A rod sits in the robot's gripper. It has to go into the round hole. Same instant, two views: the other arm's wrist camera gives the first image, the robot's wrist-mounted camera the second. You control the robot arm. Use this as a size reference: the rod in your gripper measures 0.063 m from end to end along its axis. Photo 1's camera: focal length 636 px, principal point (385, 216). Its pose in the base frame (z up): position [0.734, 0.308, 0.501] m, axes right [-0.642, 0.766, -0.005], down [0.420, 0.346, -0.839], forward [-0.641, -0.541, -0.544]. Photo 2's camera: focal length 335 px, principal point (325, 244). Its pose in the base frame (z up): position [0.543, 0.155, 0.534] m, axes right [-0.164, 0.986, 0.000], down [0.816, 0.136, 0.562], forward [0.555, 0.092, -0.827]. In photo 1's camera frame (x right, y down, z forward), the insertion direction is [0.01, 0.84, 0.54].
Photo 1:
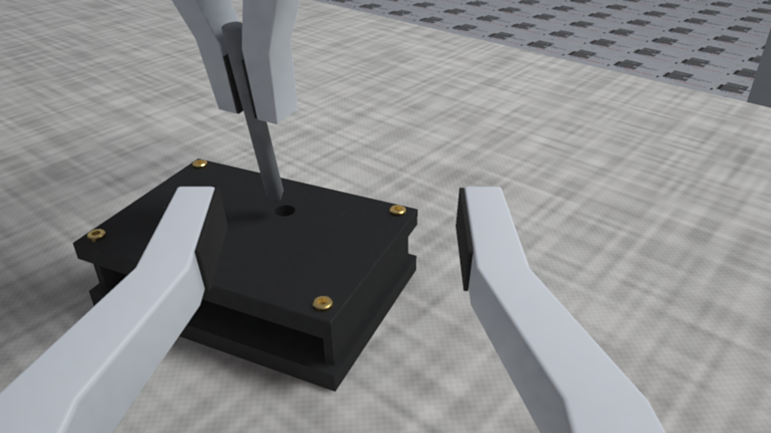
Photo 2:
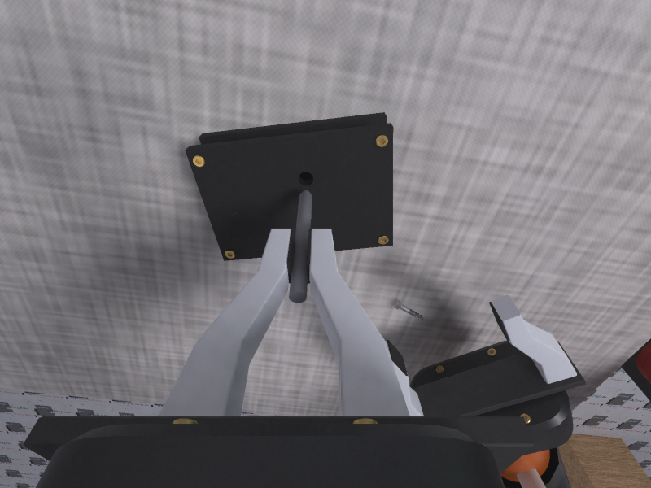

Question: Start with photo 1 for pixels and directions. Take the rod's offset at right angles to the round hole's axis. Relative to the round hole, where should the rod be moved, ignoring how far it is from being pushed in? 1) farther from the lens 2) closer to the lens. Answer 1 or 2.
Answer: 1
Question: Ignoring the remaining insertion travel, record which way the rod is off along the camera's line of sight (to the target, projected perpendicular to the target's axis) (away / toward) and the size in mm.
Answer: Toward, 3.3 mm
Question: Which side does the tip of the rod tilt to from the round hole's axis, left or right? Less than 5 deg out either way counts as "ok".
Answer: right
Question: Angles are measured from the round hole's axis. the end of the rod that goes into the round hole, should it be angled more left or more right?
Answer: left
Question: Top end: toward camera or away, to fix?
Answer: away
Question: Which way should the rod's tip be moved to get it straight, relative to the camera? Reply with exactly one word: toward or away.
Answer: toward
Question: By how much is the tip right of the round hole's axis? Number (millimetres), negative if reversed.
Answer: -2.4
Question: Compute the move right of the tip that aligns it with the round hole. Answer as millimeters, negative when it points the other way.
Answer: +2.4
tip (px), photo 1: (276, 199)
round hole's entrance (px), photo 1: (284, 210)
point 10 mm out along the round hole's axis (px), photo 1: (282, 186)
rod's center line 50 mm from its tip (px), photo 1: (243, 69)
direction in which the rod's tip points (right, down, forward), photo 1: [0.09, 0.76, 0.65]
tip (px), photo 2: (306, 192)
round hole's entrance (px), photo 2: (305, 179)
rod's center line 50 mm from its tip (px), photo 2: (300, 268)
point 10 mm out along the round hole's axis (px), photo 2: (304, 187)
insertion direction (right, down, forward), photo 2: [0.00, -0.56, 0.83]
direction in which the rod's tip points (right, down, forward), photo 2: [0.00, -0.68, 0.73]
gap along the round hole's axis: 6.9 mm
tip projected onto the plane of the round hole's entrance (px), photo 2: (306, 186)
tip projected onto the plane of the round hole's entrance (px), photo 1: (278, 216)
